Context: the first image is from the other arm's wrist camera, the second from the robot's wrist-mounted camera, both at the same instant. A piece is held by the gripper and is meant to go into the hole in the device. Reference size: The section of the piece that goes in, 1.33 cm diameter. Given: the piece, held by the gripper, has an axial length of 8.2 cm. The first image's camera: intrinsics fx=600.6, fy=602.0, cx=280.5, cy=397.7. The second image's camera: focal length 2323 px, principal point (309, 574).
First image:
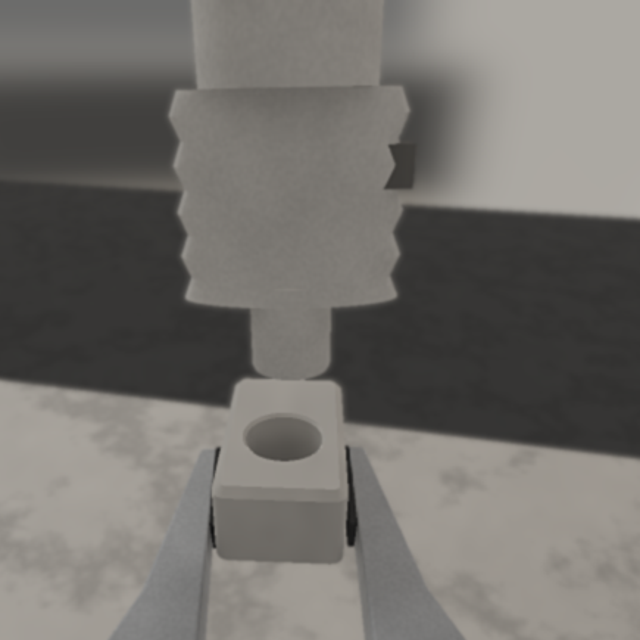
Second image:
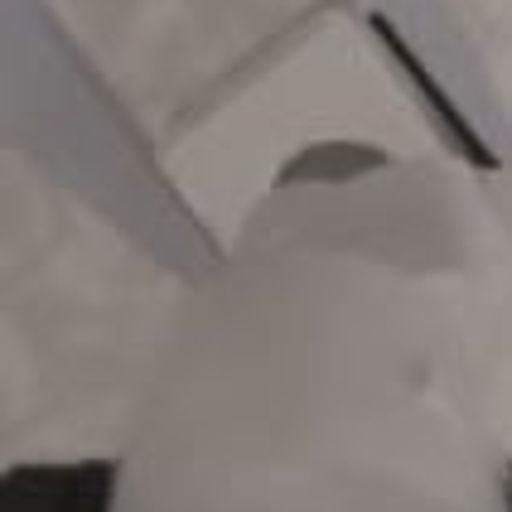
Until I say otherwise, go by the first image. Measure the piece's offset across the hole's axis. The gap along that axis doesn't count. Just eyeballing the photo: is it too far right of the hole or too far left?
It's too far right.
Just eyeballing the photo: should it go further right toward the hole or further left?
It should go further left.
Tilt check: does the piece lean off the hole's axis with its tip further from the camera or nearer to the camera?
nearer
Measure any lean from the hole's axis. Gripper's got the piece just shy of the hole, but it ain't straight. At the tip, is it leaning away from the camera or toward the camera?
Toward
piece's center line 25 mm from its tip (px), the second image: (309, 342)
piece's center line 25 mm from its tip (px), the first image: (289, 214)
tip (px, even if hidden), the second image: (309, 251)
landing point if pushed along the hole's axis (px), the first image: (290, 440)
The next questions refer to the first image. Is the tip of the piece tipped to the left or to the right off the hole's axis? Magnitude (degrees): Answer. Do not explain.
1° right
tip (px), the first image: (291, 365)
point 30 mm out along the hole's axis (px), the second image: (319, 296)
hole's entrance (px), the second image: (340, 217)
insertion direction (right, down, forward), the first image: [0.00, 0.85, 0.53]
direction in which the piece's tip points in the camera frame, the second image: [0.00, -0.41, 0.91]
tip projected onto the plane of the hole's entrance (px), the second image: (320, 212)
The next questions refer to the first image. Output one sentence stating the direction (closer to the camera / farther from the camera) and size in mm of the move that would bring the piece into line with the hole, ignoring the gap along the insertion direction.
Move it 1.5 mm farther from the camera.
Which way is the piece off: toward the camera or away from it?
Toward the camera, 1.5 mm.
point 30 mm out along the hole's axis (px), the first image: (284, 283)
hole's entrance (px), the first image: (284, 435)
